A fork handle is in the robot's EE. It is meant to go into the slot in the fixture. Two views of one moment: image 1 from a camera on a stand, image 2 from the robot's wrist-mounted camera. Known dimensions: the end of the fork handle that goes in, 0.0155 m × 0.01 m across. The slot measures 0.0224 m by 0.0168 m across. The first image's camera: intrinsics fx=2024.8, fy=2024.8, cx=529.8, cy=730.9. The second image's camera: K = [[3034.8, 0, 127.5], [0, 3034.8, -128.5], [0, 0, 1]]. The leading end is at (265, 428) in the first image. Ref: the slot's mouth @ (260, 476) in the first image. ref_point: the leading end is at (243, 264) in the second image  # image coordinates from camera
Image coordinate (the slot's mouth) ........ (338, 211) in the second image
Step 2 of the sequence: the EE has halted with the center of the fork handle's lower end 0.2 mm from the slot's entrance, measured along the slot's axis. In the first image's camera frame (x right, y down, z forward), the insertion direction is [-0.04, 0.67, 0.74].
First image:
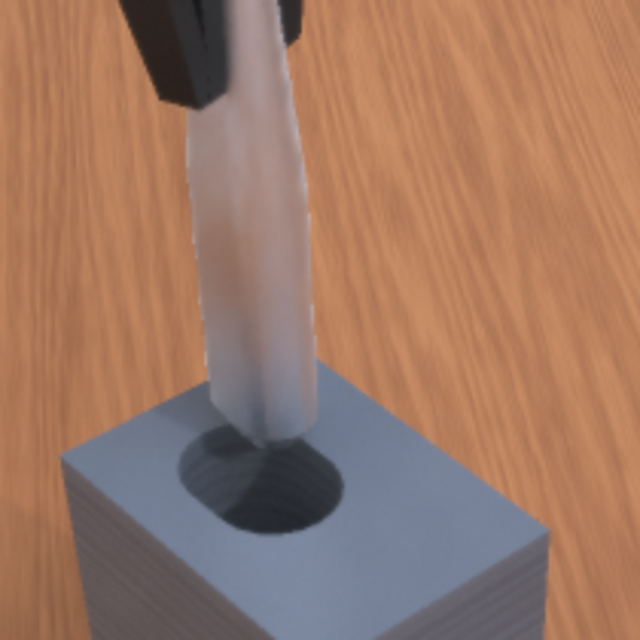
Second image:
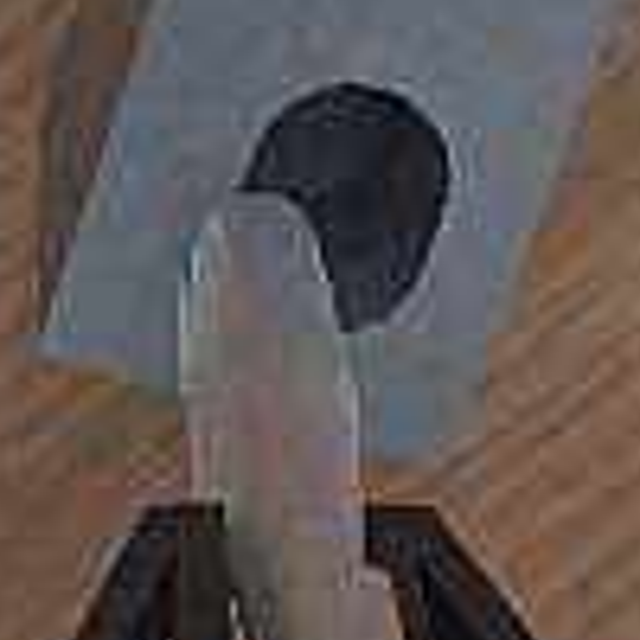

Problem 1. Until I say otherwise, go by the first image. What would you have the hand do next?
Move the fork handle 9 mm towards the camera. Then guide it straight in.
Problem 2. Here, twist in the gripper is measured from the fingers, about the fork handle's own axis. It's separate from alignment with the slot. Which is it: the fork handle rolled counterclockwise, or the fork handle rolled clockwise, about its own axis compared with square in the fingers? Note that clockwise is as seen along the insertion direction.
Clockwise
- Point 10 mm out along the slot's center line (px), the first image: (255, 412)
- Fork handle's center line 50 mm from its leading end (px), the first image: (238, 66)
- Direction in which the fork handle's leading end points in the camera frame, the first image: [-0.04, 0.67, 0.74]
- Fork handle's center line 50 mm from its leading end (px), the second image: (290, 529)
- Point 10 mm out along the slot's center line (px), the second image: (350, 254)
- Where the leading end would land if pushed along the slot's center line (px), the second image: (243, 263)
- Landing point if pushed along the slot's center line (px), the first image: (265, 429)
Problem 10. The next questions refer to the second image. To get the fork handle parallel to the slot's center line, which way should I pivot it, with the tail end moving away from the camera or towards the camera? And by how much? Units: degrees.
0°
